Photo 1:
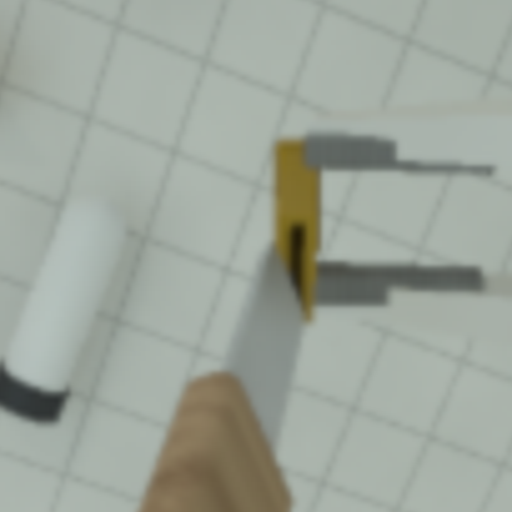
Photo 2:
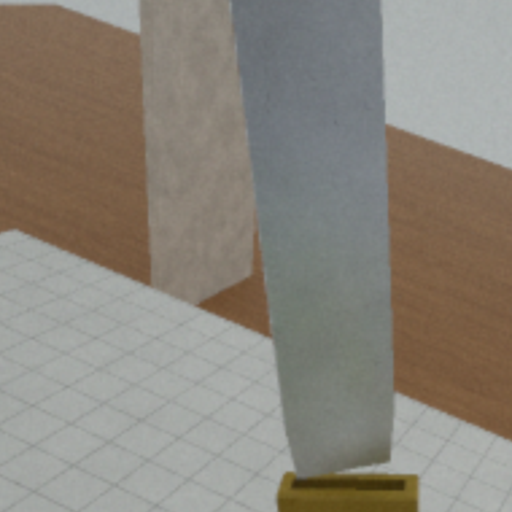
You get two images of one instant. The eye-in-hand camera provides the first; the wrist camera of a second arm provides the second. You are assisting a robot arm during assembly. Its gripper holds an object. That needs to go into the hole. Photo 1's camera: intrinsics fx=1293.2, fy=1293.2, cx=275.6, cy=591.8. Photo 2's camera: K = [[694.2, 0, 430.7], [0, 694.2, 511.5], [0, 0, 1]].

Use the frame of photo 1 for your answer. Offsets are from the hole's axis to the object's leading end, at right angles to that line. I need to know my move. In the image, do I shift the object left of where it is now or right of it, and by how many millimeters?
Right of it, 2 mm
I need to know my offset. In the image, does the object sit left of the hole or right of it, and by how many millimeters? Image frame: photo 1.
Left of it, 2 mm
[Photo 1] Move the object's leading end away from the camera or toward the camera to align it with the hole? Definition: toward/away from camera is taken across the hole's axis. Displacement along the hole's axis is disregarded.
toward
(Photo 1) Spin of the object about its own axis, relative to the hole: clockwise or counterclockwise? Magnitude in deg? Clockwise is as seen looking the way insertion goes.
counterclockwise, 22.5 deg
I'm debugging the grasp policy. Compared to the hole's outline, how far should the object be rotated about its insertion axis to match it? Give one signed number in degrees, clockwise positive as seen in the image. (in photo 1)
22.5°
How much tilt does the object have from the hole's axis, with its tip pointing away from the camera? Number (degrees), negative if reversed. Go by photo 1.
-0.3
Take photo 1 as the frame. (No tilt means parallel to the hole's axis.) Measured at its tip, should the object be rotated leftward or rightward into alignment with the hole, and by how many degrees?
Leftward, 5.2°
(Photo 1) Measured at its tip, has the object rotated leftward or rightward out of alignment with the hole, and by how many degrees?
Rightward, 5.2°
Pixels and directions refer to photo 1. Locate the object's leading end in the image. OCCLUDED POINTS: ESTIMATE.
(286, 277)
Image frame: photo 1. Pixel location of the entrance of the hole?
(296, 270)
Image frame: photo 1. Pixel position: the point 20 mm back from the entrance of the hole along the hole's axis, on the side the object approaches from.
(296, 316)
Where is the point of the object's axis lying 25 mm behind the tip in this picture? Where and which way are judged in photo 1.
(269, 337)
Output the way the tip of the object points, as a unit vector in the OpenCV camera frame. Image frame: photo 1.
[0.11, -0.57, 0.82]
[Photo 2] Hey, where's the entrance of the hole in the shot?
(348, 484)
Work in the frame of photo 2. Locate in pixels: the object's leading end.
(343, 469)
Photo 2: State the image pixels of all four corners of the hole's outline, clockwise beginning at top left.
(293, 478), (405, 479), (404, 490), (290, 488)
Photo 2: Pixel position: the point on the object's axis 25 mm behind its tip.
(329, 290)
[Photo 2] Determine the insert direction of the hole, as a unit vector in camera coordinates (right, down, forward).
[0.00, 0.78, 0.62]
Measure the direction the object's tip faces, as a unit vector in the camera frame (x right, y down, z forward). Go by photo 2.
[0.00, 0.84, 0.55]
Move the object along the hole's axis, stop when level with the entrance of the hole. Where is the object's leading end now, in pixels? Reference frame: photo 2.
(344, 476)
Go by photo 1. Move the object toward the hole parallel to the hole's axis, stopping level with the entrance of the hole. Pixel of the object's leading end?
(286, 274)
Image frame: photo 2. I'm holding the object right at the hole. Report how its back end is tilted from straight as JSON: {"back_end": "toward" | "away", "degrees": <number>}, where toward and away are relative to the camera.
{"back_end": "away", "degrees": 5.1}
